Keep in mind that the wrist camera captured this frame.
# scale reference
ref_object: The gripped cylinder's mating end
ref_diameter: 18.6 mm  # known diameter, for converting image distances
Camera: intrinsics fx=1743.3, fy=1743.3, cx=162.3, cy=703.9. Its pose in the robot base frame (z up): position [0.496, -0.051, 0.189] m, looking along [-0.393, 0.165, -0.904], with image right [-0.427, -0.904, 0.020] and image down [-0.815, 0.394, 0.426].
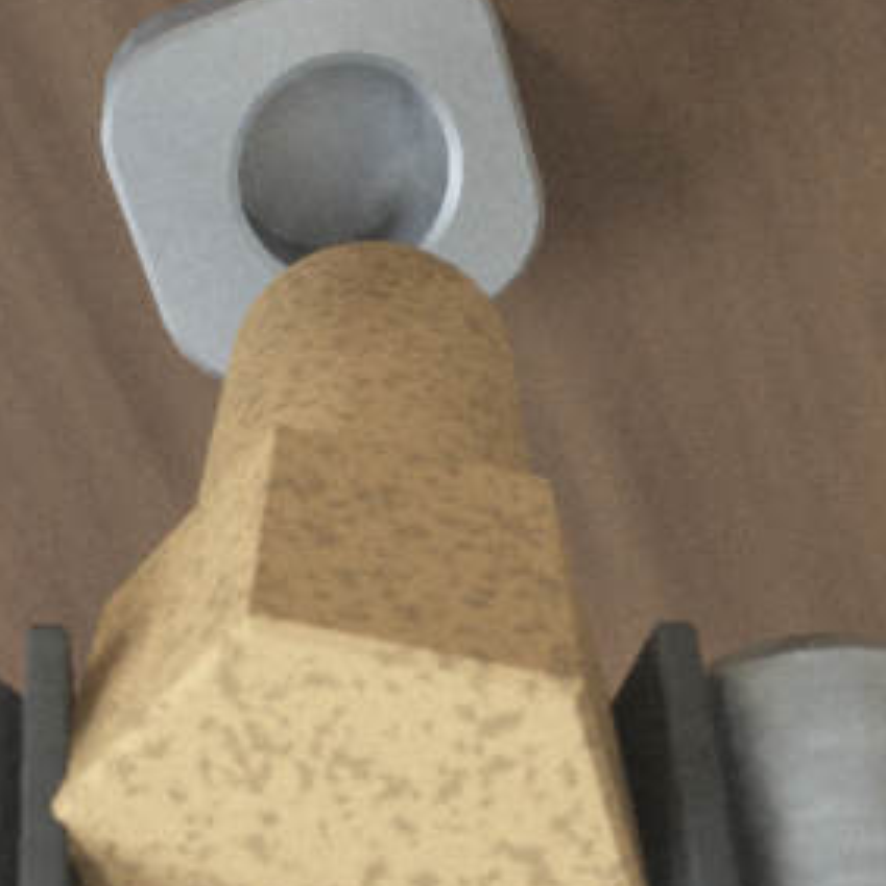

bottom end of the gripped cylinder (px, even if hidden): [369, 369]
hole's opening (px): [345, 176]
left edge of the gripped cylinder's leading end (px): [261, 364]
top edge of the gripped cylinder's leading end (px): [375, 262]
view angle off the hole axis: 11°
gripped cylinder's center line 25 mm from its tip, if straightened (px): [429, 486]
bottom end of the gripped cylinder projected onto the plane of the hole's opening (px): [302, 236]
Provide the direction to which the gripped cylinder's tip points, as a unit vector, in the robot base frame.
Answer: [0.05, -0.17, -0.98]
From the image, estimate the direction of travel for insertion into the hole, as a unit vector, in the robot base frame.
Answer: [0.00, 0.00, -1.00]
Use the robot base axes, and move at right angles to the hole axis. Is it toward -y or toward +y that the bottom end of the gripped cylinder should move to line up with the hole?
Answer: -y
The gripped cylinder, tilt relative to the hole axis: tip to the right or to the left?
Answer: right
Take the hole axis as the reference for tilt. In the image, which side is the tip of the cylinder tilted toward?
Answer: Right
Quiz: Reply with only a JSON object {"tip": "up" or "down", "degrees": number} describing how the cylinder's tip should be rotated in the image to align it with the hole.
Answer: {"tip": "down", "degrees": 7}
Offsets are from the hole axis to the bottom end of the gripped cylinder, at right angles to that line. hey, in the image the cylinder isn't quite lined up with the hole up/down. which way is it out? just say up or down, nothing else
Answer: down
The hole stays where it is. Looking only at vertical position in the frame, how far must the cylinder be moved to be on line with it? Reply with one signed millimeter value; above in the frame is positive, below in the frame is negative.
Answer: +5.4 mm
